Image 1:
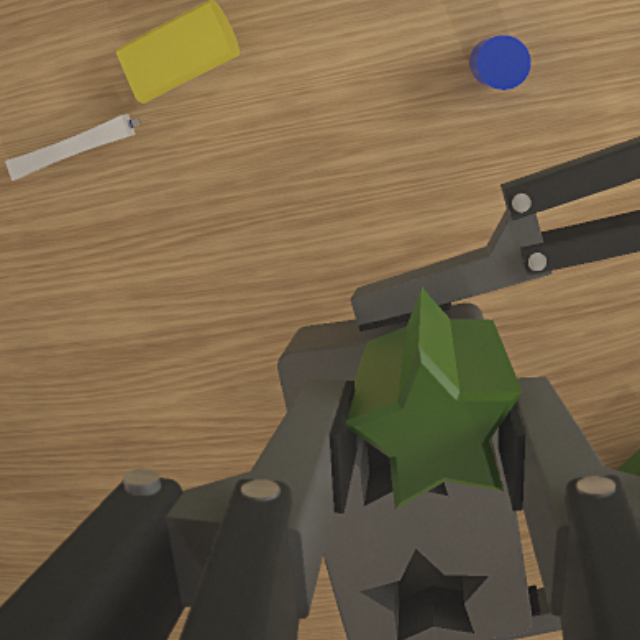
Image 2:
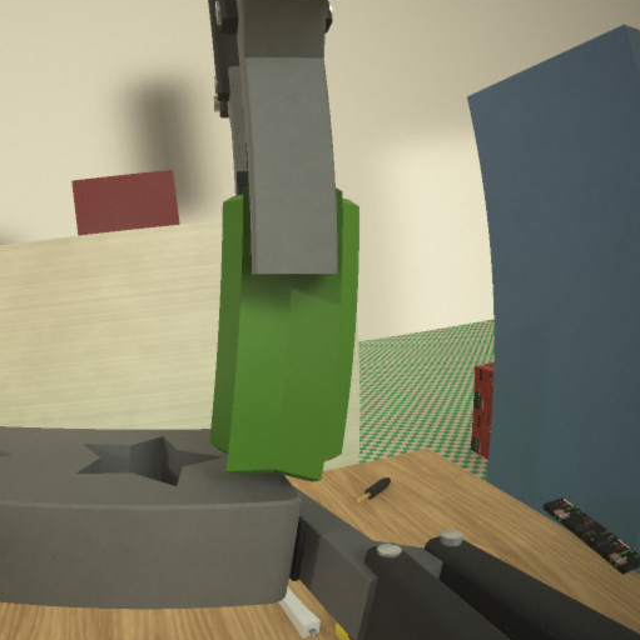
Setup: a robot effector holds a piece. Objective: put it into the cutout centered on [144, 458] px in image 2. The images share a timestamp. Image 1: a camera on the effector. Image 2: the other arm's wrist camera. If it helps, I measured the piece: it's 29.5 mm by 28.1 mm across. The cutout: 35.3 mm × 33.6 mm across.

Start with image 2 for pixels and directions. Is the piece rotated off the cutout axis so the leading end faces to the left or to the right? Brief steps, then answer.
Leading end at (274, 461)
30 mm back along its center line: (288, 317)
If it were straight, that would be at (282, 317)
The difference has a component of 5.8 px to the right
At about 4.83 px/mm, that's 5.8 / 4.83 = 1.2 mm
Its tail end leans asin(1.2 / 30) = 2° that way, so its leading end points to the left
So: Left

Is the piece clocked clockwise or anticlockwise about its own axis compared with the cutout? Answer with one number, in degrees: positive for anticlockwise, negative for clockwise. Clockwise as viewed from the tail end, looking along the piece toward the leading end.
1

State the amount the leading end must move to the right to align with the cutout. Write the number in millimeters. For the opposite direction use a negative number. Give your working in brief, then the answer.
Leading end at (274, 461), cutout at (144, 458)
Gap along the axis ≈ 3.4 mm
Pushed straight in, it lands at (273, 476)
Its miss has a component of 130.1 px to the right
Scale that way ≈ 4.53 px/mm
Offset = 130.1 / 4.53 = 28.7 mm
So: -28.7

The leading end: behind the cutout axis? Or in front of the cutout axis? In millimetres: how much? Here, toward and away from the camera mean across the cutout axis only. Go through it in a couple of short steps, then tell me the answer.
Image 2: leading end at (274, 461), cutout at (144, 458)
Image 1: leading end at (433, 349), cutout at (395, 451)
Let g be the gap along the axis, d the offset away from image 2's camera, and s the offset to the right in image 2
s ≈ 28.7 mm
In image 2 it looks -0.8 mm out along the axis: 0.95 g + 0.32 d - 0.04 s = -0.8
In image 1 it looks 6.6 mm across the axis (right is positive): -1.0 d - 0.08 s = 6.6
Solving: g = 3.4 mm, d = -8.9 mm
So: In front, 8.9 mm
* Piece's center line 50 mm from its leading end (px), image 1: (435, 427)
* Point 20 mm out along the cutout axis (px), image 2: (146, 373)
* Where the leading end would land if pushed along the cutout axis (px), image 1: (433, 345)

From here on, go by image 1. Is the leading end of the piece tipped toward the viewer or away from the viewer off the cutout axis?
Away

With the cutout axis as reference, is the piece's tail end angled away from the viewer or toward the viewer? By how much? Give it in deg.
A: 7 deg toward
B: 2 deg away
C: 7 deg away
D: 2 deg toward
D
